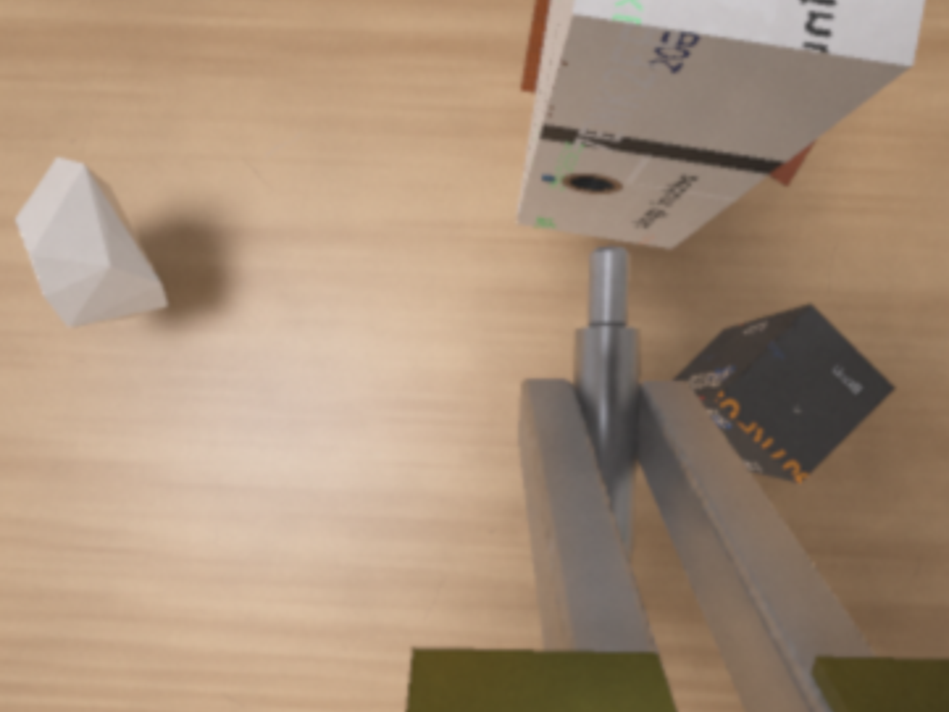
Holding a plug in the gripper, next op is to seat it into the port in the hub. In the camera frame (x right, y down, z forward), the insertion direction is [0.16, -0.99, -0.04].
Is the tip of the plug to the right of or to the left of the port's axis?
right
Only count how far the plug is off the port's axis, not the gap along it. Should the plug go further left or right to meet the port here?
left
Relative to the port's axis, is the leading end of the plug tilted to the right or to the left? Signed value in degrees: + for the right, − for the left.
-8
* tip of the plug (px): (609, 249)
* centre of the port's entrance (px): (591, 183)
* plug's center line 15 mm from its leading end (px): (606, 359)
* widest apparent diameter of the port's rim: 46 px
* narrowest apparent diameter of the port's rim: 15 px
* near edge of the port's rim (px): (592, 176)
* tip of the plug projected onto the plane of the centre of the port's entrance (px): (619, 187)
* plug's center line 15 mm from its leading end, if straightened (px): (591, 357)
